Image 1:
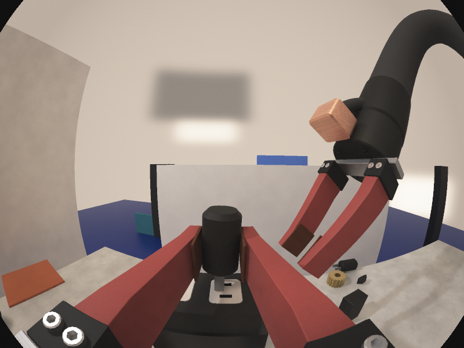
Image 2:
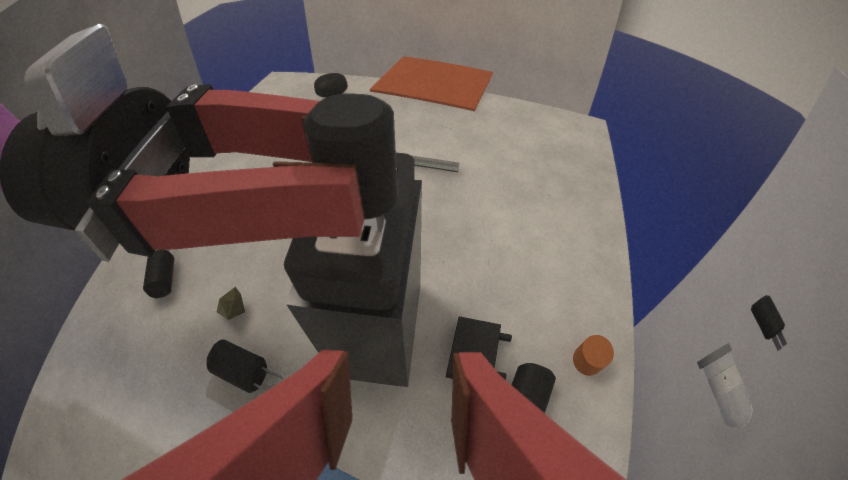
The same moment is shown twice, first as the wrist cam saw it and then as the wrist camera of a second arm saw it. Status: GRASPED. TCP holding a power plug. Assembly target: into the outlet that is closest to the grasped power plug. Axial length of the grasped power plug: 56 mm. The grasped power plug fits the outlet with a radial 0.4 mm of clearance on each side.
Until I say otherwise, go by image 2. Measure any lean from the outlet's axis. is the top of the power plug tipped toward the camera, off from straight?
yes
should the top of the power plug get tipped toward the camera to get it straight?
no
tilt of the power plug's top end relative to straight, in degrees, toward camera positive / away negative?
+3°
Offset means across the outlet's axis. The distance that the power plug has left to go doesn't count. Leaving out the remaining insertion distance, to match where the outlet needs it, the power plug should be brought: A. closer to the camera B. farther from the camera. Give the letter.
A
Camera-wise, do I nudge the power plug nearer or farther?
nearer
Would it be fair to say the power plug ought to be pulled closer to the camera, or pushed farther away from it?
pulled
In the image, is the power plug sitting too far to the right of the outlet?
Yes
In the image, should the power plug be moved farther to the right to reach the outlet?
No
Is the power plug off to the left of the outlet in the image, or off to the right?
It's off to the right.
